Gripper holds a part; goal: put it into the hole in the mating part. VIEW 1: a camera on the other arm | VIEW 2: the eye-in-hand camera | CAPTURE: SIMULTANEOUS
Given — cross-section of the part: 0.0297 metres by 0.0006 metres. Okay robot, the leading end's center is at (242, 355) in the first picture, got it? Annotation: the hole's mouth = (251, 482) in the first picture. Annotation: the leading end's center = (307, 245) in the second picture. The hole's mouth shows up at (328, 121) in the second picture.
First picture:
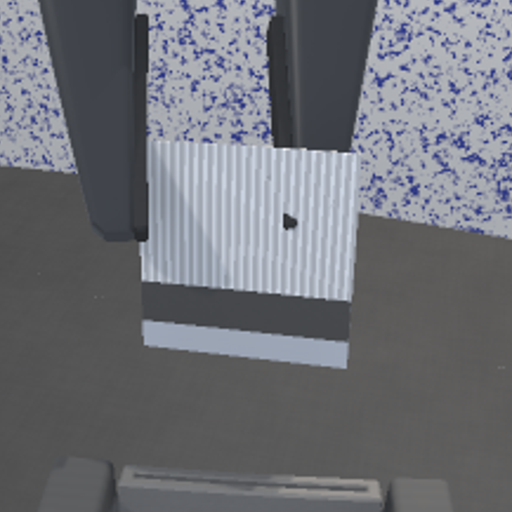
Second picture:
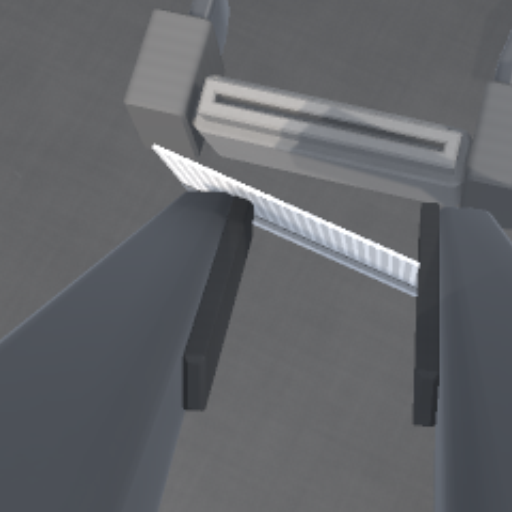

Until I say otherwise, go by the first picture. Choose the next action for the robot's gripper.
Tilt the part's rear end 2° right, pivoting on its leading end. Twist it 11° counterclockwise, as seen from its rear end. Move the part 2.1 mm right and 17.0 mm to the near side. Then guide it straight in.

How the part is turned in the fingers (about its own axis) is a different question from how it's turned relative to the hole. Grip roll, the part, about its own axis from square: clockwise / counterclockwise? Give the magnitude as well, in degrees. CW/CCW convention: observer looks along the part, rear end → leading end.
Clockwise, 20°
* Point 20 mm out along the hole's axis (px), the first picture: (259, 340)
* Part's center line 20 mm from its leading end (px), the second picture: (296, 221)
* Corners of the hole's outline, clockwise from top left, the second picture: (217, 92), (443, 142), (441, 151), (215, 101)
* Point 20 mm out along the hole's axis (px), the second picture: (314, 85)
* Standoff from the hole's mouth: 10.1 mm
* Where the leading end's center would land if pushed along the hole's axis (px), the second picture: (314, 254)
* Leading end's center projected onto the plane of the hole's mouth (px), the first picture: (239, 417)
